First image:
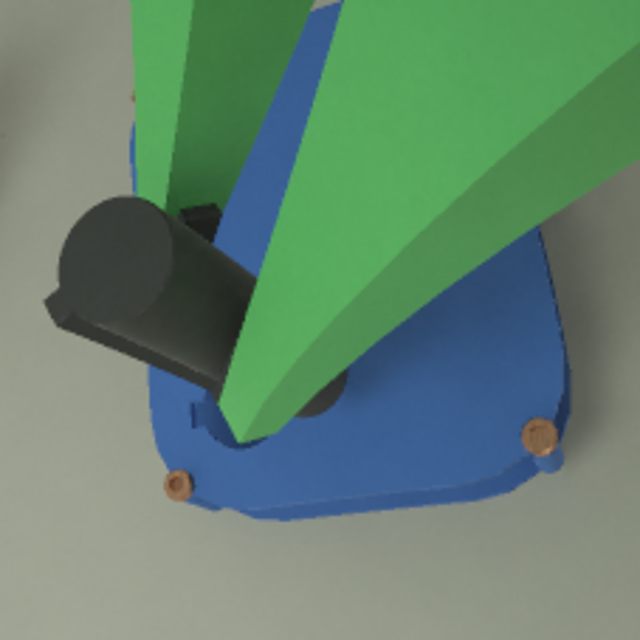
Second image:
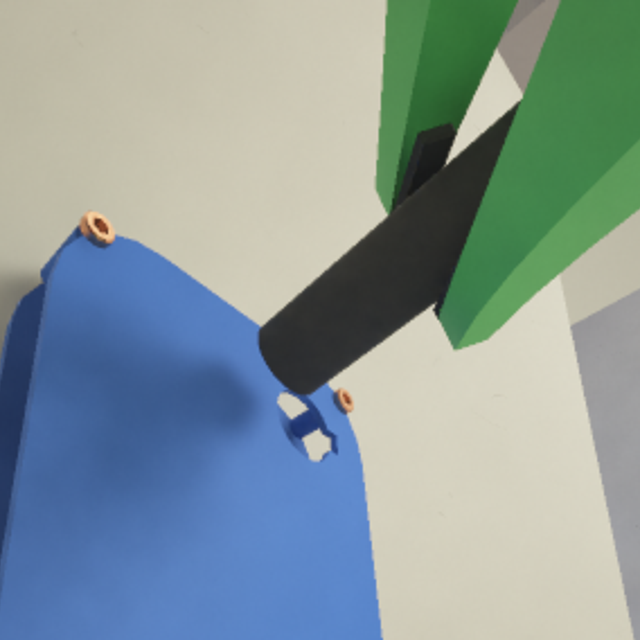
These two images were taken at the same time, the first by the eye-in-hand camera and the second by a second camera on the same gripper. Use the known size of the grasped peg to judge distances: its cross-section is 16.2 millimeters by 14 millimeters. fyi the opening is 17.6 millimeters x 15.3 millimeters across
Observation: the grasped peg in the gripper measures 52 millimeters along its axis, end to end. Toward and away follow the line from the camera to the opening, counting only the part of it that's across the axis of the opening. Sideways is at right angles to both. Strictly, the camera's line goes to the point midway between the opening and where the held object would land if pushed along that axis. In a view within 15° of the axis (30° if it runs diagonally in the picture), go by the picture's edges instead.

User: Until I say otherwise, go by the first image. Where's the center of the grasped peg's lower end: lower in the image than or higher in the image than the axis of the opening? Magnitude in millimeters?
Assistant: 10 mm higher
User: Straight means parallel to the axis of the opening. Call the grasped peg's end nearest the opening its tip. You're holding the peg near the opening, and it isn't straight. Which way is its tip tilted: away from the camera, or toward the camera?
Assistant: away
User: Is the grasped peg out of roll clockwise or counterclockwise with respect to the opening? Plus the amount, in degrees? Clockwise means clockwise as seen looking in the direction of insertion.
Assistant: 23° counterclockwise
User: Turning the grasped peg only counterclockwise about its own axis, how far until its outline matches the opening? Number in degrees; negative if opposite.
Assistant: -23
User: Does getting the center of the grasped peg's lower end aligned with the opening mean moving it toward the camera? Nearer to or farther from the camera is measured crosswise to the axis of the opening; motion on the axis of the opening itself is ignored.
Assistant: No
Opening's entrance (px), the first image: (241, 404)
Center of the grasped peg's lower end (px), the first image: (304, 372)
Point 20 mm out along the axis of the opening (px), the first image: (181, 370)
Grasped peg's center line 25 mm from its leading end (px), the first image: (232, 327)
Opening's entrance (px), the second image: (304, 424)
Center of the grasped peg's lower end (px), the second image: (286, 360)
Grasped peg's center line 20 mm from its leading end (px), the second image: (381, 284)
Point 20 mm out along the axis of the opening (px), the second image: (391, 373)
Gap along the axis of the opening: 9 mm
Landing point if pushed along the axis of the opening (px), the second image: (247, 387)
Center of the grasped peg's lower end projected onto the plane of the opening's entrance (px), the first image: (327, 390)
